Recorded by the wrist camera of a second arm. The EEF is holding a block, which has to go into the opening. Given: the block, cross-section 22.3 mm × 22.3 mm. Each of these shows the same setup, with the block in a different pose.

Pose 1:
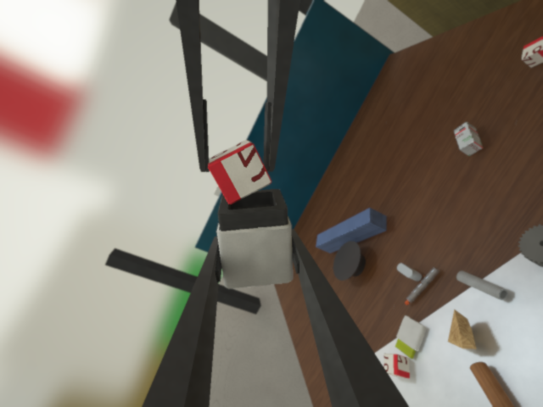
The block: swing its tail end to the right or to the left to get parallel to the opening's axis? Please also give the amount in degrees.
22 degrees right

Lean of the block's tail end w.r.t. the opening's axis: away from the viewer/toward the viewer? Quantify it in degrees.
1 degree toward

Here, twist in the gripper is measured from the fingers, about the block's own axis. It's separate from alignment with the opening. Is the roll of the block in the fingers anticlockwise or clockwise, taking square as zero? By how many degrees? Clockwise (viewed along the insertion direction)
1 degree clockwise

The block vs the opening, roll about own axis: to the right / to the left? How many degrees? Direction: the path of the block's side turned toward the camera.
7 degrees right

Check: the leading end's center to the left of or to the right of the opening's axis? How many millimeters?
1.4 mm left

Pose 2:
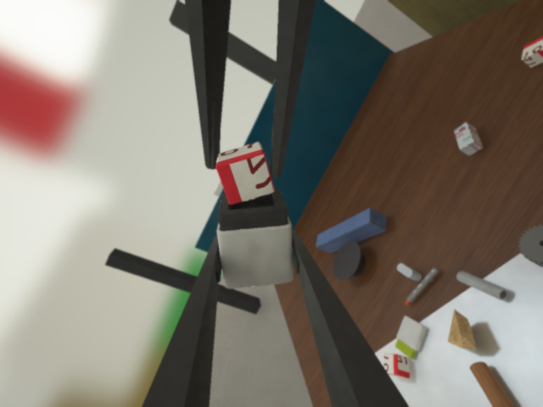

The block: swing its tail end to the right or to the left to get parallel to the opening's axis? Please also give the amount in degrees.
12 degrees right

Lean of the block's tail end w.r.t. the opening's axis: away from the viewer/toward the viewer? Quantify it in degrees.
6 degrees toward

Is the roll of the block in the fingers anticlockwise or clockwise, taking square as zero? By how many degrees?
27 degrees anticlockwise

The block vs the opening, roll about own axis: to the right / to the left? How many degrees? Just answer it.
1 degree right

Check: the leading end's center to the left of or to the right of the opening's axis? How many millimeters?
0.0 mm

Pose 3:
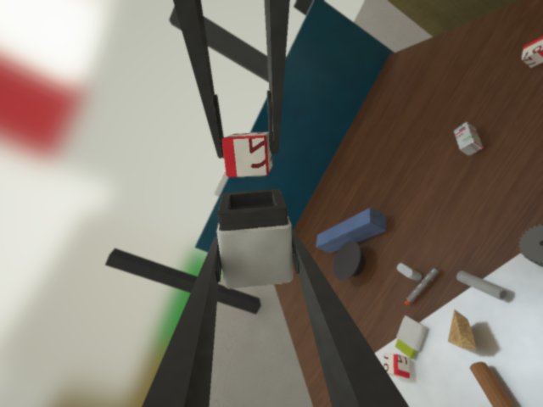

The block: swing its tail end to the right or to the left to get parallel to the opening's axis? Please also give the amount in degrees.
0 degrees

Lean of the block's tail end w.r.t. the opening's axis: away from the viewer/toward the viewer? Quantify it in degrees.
0 degrees

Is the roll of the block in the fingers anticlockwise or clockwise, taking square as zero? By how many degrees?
13 degrees clockwise

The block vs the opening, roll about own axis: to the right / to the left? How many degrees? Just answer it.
13 degrees left

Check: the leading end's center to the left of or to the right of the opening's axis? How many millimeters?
0.5 mm right

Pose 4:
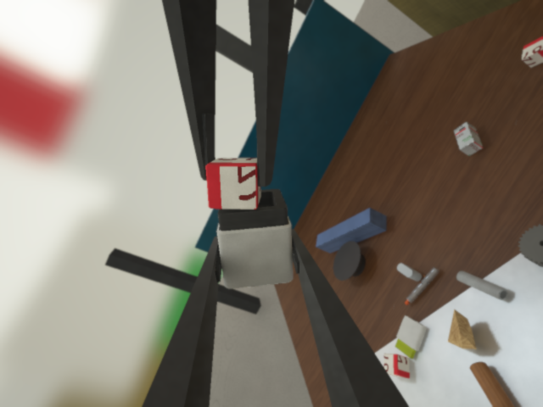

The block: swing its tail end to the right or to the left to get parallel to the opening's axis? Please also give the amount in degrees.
4 degrees left

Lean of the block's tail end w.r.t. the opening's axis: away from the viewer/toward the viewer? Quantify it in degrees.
2 degrees away

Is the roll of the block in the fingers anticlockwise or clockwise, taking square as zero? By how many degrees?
21 degrees anticlockwise

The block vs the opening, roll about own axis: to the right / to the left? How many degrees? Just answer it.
8 degrees left

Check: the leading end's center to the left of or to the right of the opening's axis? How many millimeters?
7.7 mm left

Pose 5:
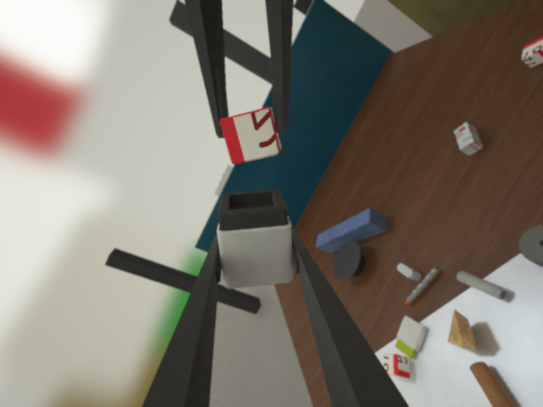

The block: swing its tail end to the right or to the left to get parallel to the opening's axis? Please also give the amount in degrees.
10 degrees right

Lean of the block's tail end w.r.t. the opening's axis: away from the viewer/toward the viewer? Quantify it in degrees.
3 degrees away

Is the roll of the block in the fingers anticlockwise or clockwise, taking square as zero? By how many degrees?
13 degrees anticlockwise

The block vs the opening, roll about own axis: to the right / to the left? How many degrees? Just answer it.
9 degrees left

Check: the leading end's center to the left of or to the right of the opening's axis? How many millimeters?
5.0 mm right

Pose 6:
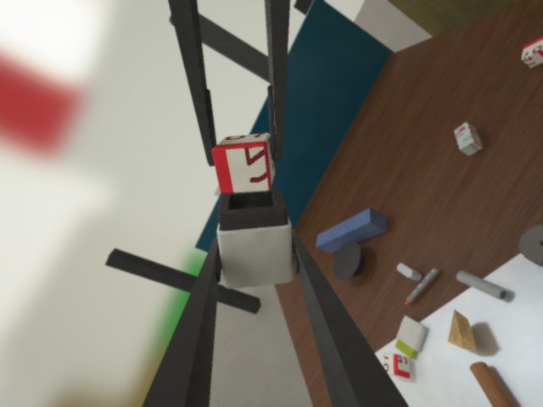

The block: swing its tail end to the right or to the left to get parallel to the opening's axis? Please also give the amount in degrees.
4 degrees right

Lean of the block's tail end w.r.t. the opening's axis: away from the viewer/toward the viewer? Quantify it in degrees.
6 degrees toward

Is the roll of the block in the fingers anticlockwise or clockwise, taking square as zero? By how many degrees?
12 degrees clockwise

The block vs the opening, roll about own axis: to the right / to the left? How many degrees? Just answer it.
12 degrees left

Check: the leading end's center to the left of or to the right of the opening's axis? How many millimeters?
0.5 mm left

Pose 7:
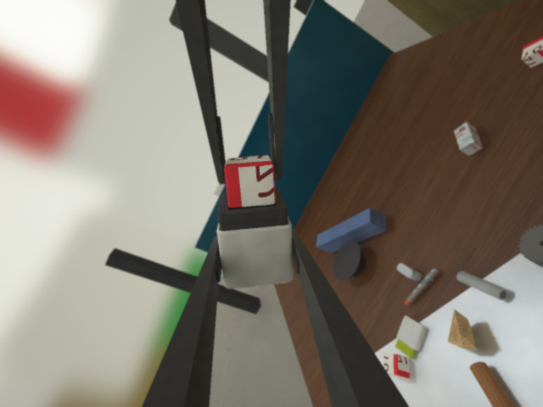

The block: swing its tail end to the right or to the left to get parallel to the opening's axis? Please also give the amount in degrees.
0 degrees

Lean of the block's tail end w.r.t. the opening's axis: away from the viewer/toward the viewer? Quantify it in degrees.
0 degrees

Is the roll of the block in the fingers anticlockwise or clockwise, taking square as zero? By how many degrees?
0 degrees

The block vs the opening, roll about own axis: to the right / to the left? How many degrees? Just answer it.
0 degrees

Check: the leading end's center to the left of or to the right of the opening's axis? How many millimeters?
0.0 mm

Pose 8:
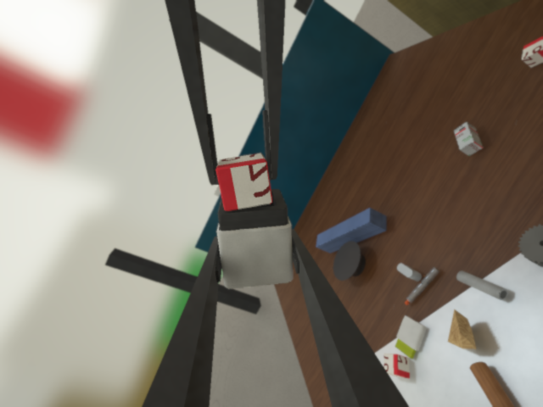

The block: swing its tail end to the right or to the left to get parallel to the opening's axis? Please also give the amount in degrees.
4 degrees right

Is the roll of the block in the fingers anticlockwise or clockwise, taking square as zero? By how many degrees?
0 degrees

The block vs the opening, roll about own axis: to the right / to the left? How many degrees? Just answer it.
2 degrees right

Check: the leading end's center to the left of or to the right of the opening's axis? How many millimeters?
2.0 mm left
